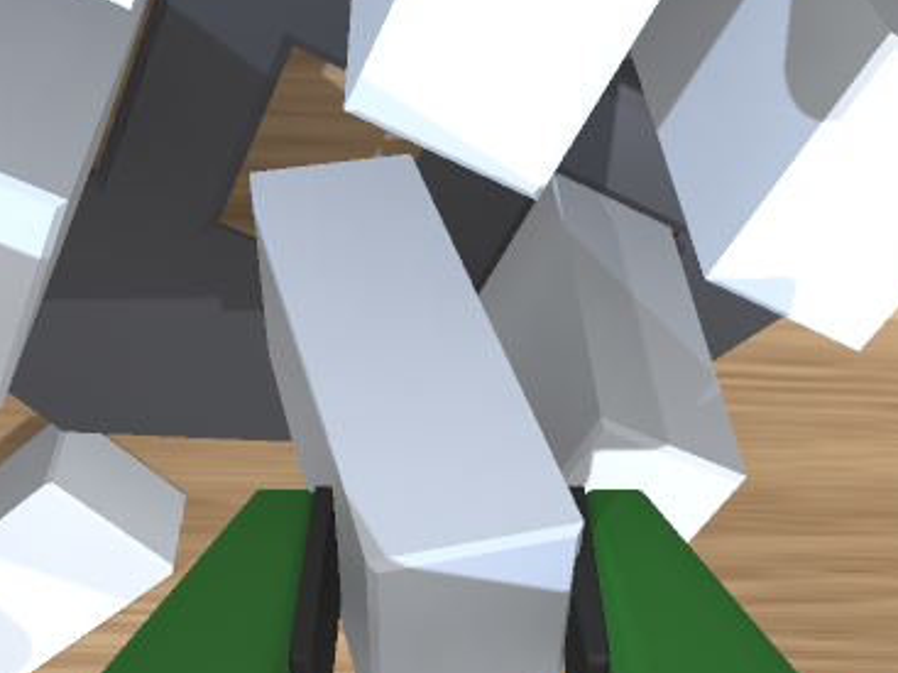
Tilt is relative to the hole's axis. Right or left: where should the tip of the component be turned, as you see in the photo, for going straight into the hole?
right
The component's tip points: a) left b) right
a
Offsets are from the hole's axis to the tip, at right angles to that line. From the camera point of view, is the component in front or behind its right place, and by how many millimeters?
Behind, 1.8 mm
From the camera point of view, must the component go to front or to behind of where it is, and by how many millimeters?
To front, 1.8 mm
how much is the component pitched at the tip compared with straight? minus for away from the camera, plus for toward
+2°
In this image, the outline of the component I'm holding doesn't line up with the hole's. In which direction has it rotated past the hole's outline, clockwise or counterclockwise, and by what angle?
Counterclockwise, 26°.
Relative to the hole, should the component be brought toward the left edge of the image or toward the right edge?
It should be brought toward the left edge.
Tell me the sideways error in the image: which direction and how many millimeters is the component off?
Right, 2.4 mm
